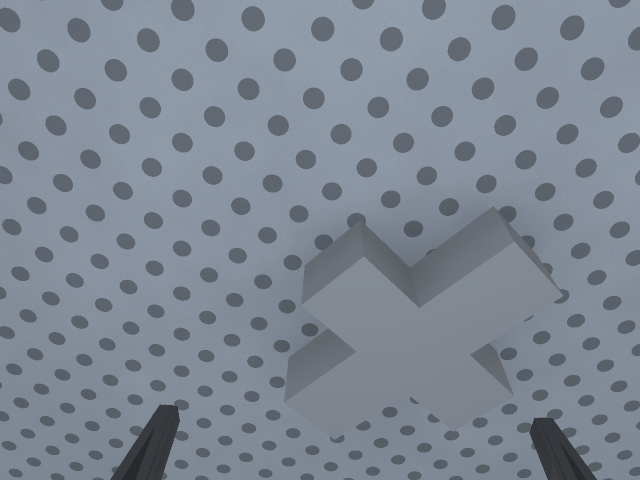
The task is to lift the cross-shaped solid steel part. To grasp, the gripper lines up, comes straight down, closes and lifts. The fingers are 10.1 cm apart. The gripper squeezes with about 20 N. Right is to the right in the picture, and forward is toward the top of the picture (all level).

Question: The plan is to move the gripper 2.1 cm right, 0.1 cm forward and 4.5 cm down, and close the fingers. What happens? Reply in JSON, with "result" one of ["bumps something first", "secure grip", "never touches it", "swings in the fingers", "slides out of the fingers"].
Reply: {"result": "secure grip"}

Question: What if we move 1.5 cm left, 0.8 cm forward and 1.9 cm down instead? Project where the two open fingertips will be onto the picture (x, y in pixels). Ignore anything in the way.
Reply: (144, 346) and (469, 357)

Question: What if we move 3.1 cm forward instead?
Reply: (163, 330) and (555, 342)
